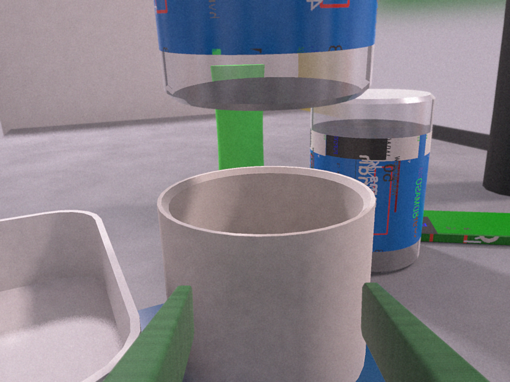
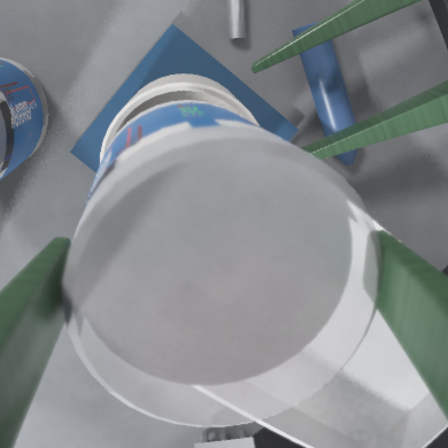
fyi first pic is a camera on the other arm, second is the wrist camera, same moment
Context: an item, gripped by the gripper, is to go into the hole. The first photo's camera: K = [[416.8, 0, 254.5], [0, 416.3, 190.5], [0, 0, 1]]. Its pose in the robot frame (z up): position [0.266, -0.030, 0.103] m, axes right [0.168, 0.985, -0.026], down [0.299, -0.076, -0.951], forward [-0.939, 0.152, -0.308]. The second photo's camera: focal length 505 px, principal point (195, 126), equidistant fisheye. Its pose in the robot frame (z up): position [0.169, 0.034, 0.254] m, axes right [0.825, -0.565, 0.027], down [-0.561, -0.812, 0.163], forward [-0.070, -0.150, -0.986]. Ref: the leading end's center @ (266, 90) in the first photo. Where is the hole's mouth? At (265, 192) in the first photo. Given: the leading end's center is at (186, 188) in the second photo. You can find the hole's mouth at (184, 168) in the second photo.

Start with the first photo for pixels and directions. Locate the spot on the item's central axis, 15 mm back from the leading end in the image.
(265, 35)
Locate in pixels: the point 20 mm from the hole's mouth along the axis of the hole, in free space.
(264, 130)
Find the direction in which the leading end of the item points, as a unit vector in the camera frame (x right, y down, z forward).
[0.03, 0.92, 0.39]
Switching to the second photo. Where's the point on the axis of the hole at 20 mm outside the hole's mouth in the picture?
(185, 182)
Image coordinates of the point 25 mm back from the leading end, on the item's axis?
(194, 209)
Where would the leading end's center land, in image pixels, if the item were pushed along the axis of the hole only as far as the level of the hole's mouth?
(185, 165)
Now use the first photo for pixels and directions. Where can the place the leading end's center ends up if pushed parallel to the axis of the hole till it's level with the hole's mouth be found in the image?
(268, 193)
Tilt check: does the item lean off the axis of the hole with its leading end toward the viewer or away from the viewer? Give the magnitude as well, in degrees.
5° away
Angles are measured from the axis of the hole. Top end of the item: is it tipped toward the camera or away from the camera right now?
toward
